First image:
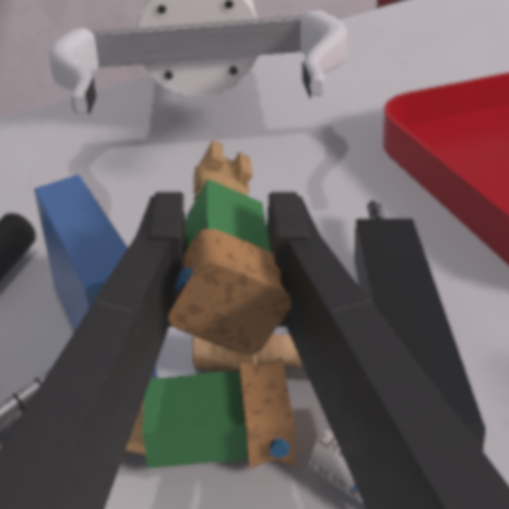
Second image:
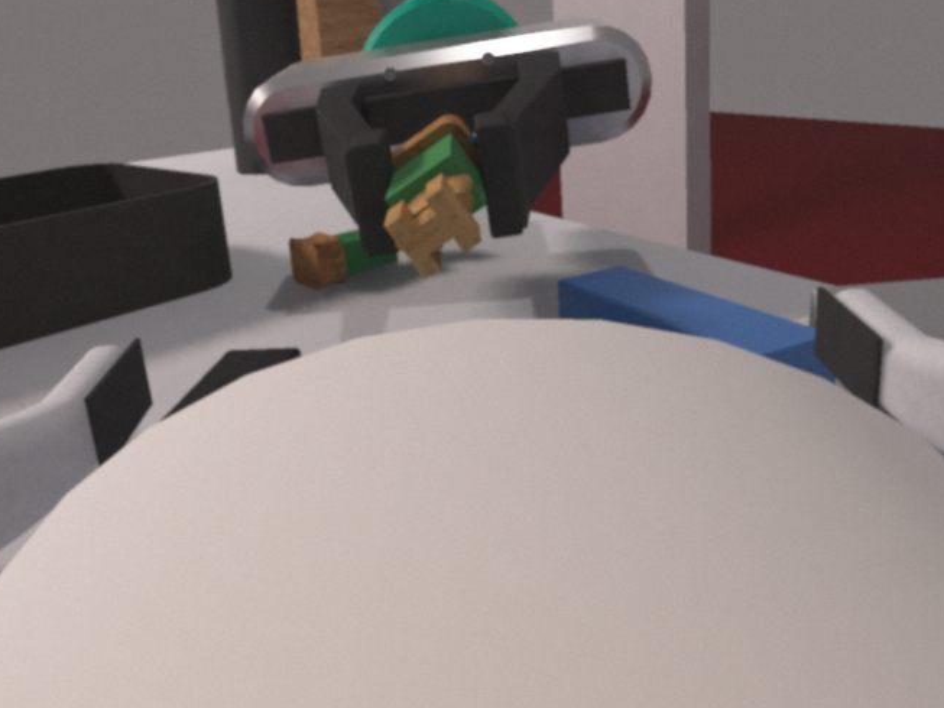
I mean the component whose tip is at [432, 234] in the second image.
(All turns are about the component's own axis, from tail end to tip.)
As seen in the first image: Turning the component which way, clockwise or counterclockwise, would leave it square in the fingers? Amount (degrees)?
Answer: 26° counterclockwise

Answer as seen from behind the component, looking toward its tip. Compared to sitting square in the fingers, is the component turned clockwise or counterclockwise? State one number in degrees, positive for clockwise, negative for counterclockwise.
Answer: +26

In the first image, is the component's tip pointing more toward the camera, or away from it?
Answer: away
